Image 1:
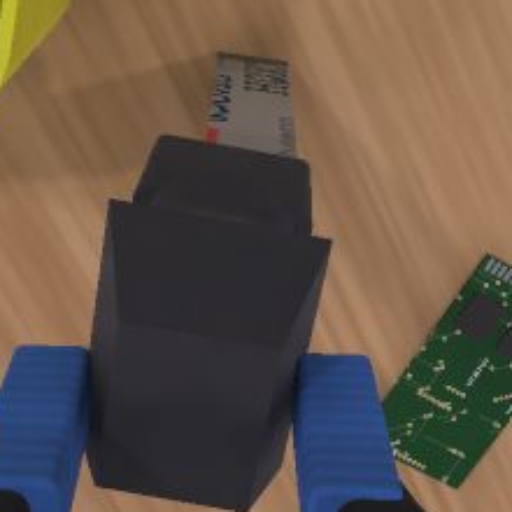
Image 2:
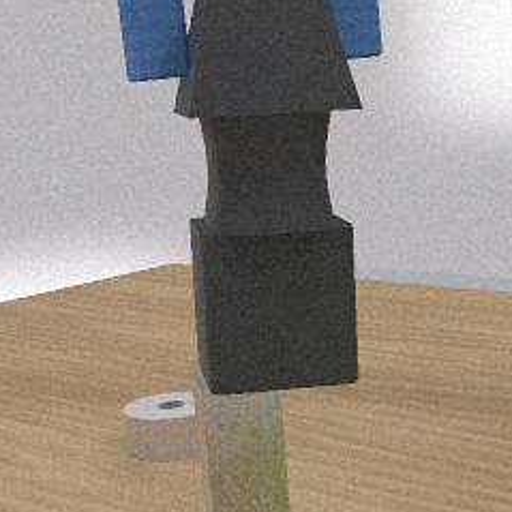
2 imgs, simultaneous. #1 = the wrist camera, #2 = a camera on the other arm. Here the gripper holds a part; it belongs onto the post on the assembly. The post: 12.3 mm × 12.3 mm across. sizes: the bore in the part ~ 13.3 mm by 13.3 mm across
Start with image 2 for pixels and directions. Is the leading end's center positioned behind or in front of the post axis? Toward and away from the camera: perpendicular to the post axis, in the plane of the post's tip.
in front
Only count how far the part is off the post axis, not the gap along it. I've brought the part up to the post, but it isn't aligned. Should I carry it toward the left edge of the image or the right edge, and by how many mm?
The left edge, 6.4 mm
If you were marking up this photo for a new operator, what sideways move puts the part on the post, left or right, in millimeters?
Left, 6.4 mm
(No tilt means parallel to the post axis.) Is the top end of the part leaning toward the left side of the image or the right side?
Right side
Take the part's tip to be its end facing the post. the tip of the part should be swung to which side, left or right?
right
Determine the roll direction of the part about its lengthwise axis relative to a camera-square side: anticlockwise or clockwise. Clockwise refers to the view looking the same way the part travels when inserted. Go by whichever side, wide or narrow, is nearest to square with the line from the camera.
anticlockwise
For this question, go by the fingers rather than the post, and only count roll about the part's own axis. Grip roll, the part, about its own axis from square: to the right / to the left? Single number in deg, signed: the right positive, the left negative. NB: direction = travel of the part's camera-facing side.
-8.0
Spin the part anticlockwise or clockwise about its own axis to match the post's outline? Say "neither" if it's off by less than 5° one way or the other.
neither
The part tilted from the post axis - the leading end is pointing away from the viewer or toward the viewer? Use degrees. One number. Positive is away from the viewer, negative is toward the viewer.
0.0
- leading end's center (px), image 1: [221, 220]
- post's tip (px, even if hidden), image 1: [241, 299]
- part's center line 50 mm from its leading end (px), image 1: [191, 387]
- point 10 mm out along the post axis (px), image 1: [240, 328]
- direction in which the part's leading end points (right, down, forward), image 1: [0.05, -0.43, 0.90]
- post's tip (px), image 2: [233, 375]
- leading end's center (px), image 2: [275, 372]
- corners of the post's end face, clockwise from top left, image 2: [190, 371], [264, 361], [279, 379], [200, 389]
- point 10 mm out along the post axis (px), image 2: [228, 314]
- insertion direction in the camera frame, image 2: [0.08, 0.98, 0.18]
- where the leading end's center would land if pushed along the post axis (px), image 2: [277, 390]
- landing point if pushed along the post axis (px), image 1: [222, 213]
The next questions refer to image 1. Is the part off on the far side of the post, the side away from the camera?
No
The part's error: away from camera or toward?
Toward the camera.
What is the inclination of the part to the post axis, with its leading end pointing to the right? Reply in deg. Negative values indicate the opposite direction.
+1.9
